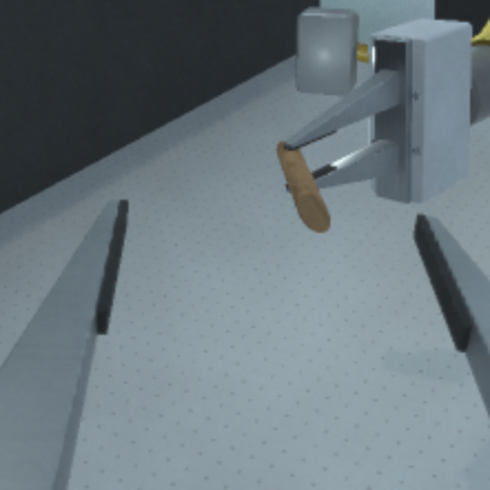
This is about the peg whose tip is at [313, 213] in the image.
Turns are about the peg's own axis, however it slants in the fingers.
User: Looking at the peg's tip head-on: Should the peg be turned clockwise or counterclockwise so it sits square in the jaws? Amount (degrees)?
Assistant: Clockwise, 29.4°

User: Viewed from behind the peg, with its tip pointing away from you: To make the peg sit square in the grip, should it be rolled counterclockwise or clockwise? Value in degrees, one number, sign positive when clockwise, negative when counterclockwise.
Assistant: -29.4
